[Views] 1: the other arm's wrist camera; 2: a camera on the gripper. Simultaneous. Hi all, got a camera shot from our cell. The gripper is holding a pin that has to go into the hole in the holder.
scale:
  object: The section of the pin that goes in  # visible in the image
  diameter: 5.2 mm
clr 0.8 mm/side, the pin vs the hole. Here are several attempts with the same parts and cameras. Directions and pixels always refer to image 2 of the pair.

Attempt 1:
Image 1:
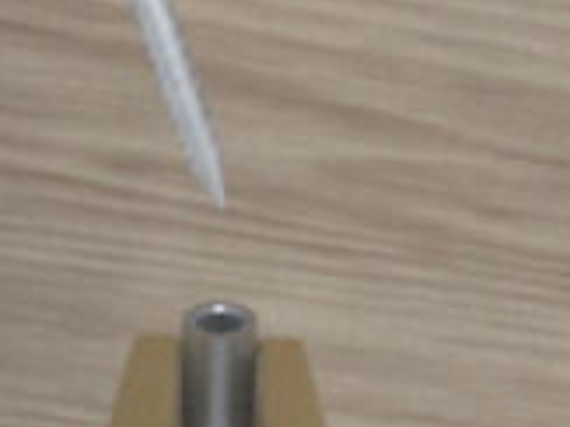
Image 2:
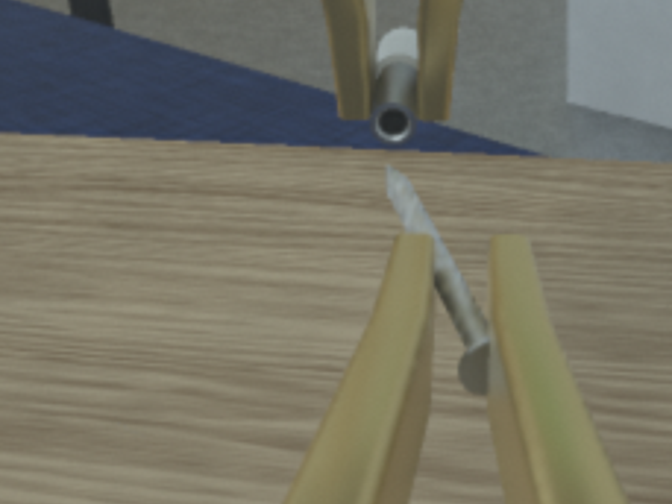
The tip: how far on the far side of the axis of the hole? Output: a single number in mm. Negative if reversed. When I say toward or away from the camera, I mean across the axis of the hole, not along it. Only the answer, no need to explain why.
2
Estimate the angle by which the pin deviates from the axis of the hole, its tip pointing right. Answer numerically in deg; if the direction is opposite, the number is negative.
-19
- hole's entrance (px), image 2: [392, 124]
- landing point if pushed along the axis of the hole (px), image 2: [393, 131]
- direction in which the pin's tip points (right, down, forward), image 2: [-0.32, -0.47, 0.82]

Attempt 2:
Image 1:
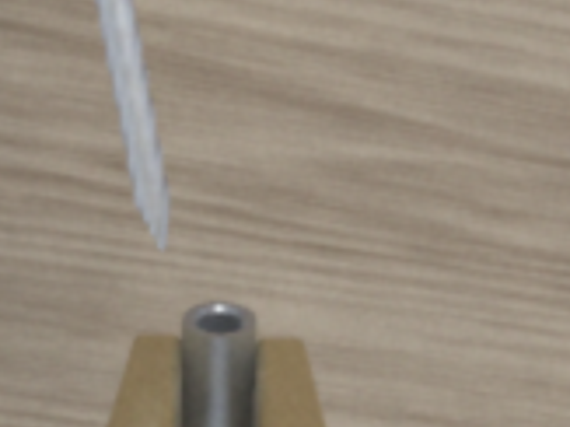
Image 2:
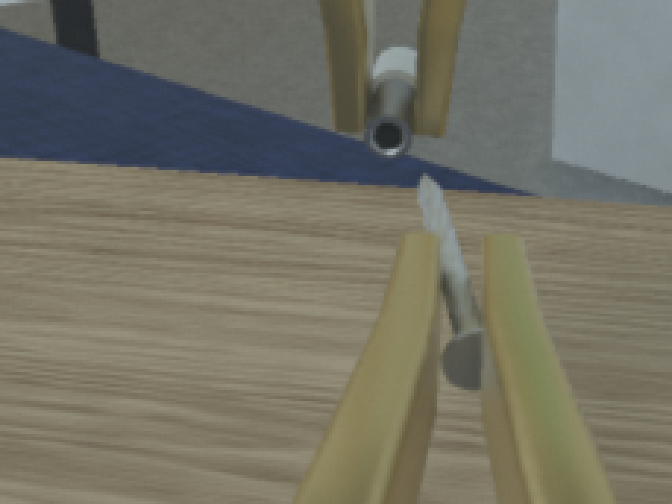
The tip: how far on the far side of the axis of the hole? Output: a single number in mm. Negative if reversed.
4
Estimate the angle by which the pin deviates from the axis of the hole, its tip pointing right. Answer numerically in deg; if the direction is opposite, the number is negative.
-10
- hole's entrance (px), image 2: [387, 138]
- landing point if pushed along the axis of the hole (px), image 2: [425, 157]
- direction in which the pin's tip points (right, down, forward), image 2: [-0.16, -0.43, 0.89]

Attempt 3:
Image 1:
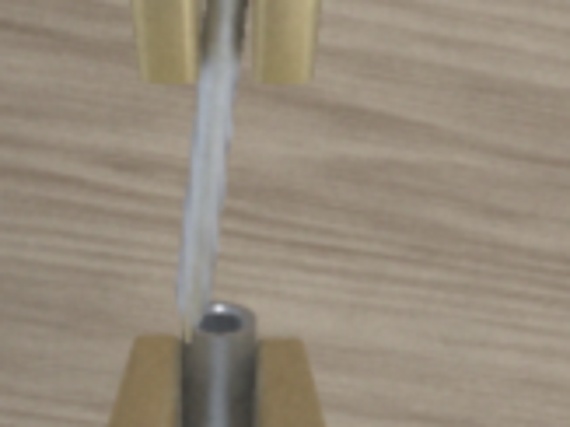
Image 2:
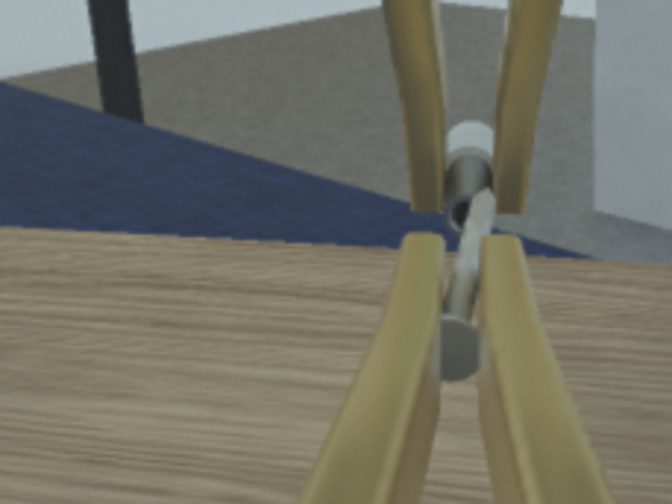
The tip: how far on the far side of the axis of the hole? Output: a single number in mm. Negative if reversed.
-7
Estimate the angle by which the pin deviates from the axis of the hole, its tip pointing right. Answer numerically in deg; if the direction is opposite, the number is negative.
5
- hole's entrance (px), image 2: [466, 217]
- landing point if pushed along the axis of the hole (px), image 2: [487, 189]
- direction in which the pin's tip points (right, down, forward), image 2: [0.12, -0.35, 0.93]
